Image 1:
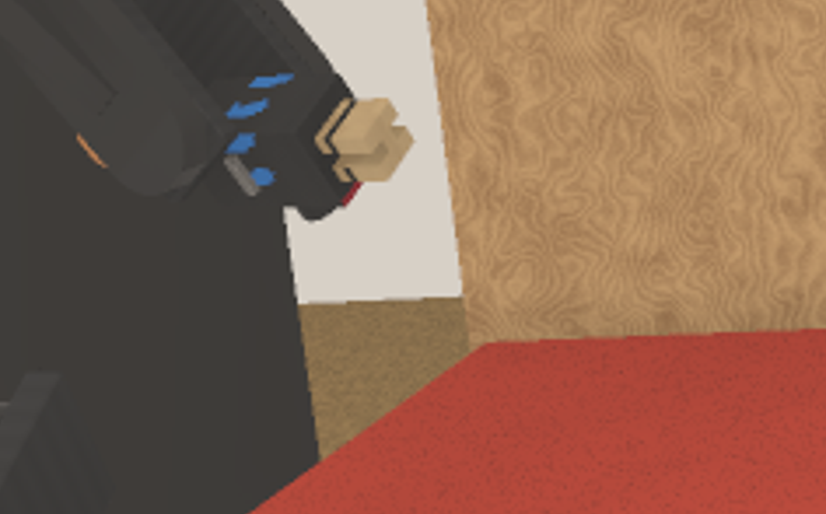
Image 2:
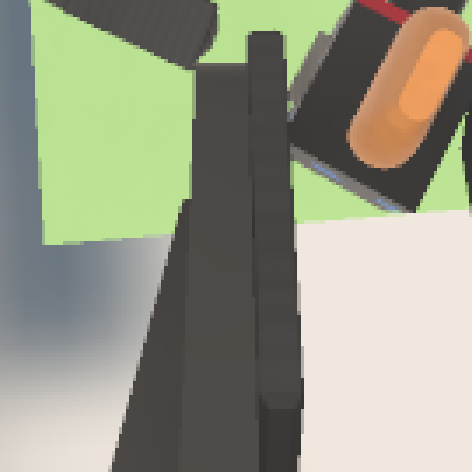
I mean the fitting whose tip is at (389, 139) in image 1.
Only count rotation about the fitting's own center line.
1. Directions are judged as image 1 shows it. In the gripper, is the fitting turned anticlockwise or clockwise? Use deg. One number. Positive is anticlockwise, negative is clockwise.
29

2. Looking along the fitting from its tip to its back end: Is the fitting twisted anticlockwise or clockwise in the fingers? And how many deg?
29° anticlockwise
